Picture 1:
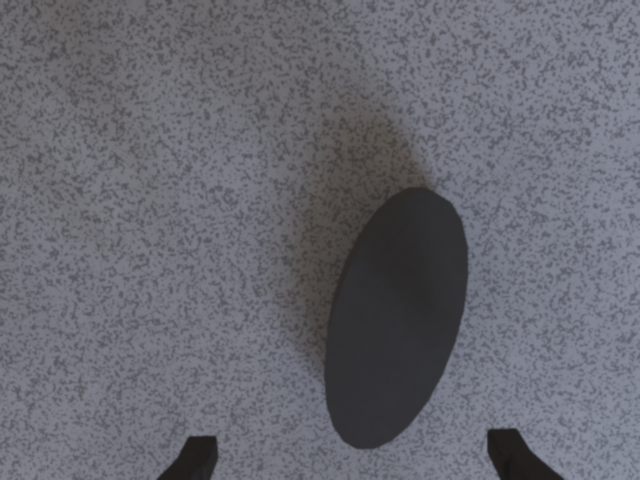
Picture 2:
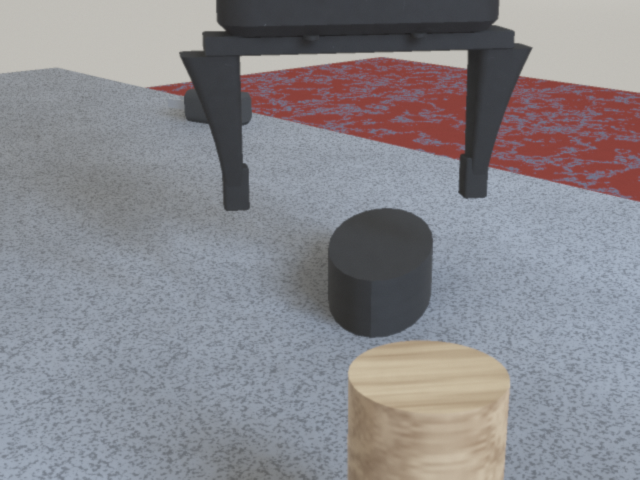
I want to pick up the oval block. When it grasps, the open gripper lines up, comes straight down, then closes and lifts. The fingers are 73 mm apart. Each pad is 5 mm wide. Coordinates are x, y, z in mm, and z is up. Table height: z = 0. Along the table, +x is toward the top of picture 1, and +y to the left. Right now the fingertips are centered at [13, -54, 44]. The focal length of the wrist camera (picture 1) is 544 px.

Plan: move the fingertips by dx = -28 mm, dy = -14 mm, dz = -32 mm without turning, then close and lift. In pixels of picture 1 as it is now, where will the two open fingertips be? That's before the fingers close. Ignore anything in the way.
[283, 471] and [500, 466]

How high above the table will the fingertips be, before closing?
12 mm

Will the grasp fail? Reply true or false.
true

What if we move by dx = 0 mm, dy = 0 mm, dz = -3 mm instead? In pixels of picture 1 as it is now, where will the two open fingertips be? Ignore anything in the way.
[220, 440] and [483, 434]

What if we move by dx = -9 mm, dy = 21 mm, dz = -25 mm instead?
[172, 426] and [397, 421]

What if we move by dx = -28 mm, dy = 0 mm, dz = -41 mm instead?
[246, 453] and [450, 449]

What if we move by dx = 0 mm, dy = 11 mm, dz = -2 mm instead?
[179, 443] and [443, 436]

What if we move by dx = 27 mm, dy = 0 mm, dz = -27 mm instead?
[233, 320] and [468, 312]
